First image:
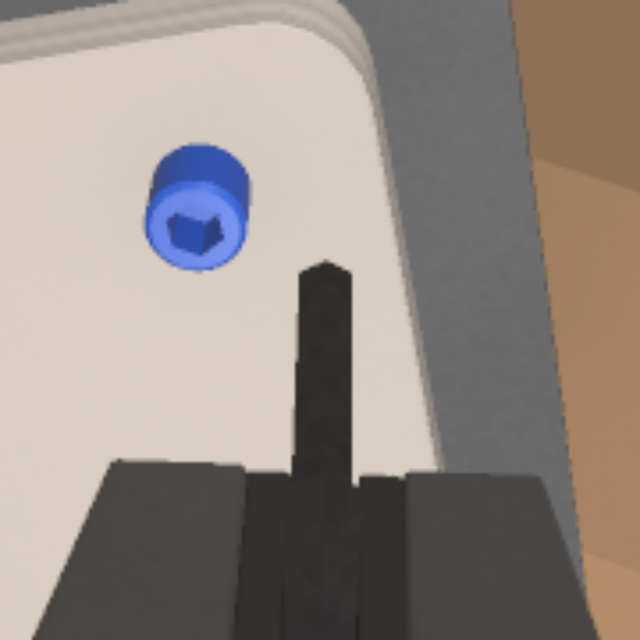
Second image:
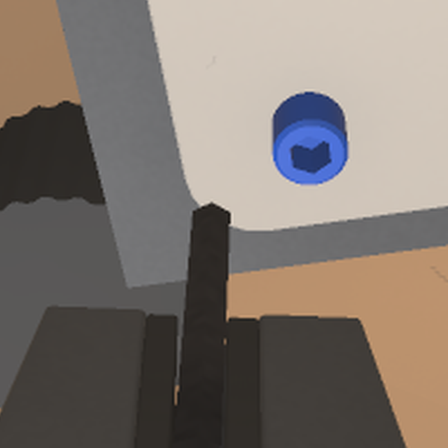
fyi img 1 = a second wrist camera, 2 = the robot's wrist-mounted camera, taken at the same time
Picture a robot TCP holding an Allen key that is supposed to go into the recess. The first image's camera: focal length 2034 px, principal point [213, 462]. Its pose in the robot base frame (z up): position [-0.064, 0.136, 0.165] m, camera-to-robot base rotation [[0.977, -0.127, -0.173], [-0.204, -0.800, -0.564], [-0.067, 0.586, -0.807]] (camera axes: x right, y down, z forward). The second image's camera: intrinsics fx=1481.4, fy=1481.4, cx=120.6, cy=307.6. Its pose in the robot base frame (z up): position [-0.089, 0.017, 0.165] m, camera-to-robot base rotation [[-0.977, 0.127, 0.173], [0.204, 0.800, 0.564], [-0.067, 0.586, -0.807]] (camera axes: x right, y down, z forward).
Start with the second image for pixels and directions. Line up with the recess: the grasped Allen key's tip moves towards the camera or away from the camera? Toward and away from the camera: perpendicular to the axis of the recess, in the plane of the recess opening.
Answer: towards

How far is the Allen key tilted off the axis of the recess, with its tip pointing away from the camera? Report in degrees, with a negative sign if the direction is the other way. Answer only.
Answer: 3

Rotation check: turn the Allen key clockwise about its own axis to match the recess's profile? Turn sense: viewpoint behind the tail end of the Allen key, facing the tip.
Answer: no

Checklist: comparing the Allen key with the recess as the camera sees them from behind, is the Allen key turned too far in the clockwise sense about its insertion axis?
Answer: Yes

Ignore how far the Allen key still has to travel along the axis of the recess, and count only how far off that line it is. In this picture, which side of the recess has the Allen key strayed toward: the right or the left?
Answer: It has strayed toward the left.

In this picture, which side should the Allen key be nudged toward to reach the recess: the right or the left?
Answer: It should be nudged toward the right.
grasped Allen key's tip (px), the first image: [325, 283]
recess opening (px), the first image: [195, 229]
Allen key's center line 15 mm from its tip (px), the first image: [322, 452]
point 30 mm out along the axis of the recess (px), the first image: [148, 539]
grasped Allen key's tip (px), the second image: [211, 219]
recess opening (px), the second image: [310, 155]
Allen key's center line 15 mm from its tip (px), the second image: [204, 324]
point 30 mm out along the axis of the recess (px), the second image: [327, 385]
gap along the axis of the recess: 8.1 mm
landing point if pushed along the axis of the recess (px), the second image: [213, 167]
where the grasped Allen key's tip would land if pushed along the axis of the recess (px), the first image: [328, 212]
